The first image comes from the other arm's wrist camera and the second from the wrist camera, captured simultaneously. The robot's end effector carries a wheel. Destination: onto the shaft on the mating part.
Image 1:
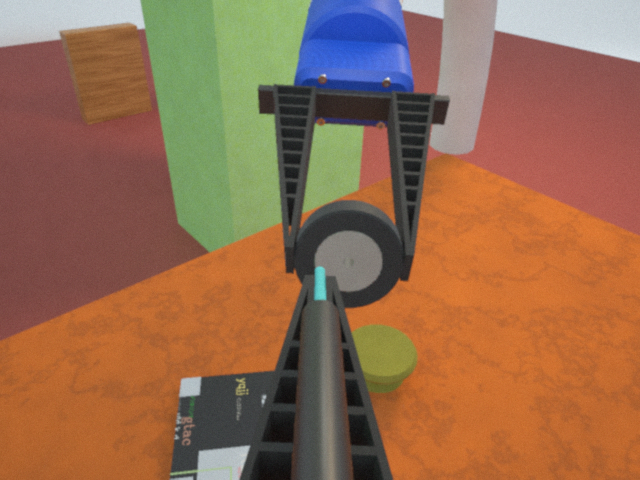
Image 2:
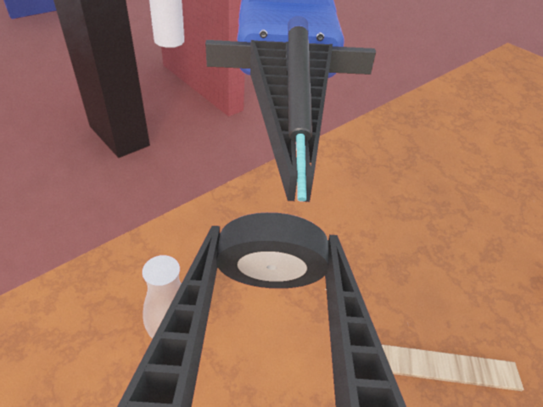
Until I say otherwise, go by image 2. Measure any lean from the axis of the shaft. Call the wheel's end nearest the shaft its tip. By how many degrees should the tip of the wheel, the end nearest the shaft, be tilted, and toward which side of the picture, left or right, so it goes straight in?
2° to the left
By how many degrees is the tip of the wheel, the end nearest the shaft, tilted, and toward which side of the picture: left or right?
2° to the right
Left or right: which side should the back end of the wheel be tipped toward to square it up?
Right
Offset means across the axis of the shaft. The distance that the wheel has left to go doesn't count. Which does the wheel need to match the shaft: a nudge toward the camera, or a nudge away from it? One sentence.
It needs a nudge toward the camera.
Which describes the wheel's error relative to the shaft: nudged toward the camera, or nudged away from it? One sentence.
It's nudged away from the camera.
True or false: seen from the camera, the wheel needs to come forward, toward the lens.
True
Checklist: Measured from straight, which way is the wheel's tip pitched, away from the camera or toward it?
The tip is pitched 6° away from the camera.
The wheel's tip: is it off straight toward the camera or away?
Away, by 6°.
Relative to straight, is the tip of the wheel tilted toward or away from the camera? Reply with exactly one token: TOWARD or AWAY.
AWAY
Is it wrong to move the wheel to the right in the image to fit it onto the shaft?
No
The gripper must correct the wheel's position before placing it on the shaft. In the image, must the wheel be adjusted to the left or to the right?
To the right
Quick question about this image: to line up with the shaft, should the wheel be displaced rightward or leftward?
It should be displaced rightward.
